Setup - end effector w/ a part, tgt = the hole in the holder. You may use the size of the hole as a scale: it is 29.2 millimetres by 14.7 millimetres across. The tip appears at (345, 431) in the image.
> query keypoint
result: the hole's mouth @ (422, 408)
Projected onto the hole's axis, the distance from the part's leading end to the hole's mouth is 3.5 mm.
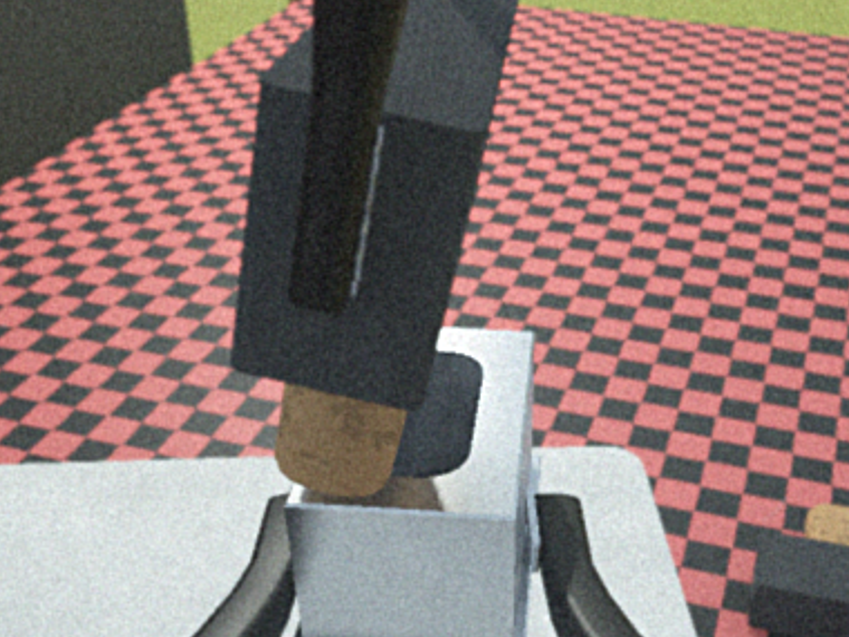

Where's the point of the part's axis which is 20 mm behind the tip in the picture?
(371, 285)

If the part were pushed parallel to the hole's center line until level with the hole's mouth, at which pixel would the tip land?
(347, 453)

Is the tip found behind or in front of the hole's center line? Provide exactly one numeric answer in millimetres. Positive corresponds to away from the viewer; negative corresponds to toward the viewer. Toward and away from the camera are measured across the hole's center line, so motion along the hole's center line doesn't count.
-8.6

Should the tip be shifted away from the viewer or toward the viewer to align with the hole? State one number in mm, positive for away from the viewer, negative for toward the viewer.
+8.6

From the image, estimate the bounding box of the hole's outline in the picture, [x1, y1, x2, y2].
[354, 349, 483, 477]

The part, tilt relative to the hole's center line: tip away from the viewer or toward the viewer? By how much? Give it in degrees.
3° toward

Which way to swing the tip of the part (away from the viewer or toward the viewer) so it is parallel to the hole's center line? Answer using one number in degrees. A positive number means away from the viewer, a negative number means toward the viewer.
+3

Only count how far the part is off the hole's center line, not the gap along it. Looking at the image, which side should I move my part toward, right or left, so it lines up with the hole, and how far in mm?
Right, 10.0 mm

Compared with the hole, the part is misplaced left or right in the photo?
Left

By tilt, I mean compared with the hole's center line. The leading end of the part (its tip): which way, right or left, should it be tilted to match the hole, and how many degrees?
Right, 13°

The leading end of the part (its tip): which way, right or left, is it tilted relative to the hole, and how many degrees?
Left, 13°

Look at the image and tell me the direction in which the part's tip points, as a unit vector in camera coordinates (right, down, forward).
[-0.20, 0.82, 0.53]
